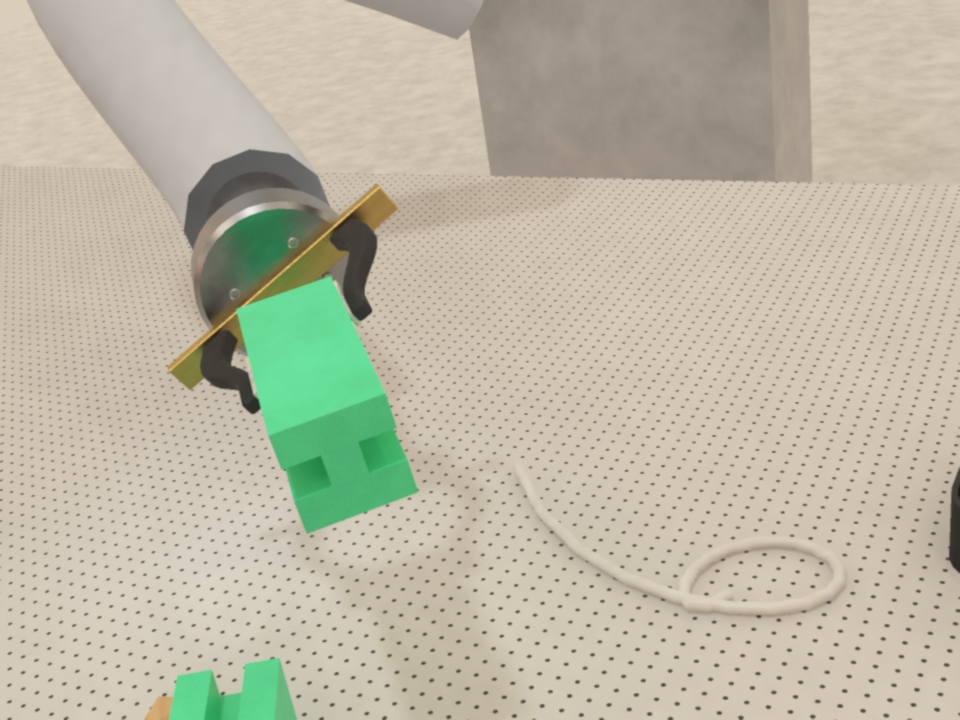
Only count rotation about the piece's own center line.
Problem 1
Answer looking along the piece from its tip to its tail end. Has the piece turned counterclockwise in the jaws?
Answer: No

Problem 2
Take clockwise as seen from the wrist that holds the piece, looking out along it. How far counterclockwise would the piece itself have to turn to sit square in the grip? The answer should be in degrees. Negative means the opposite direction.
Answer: -24

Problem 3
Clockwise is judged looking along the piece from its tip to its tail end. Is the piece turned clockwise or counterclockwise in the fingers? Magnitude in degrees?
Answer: Clockwise, 24°
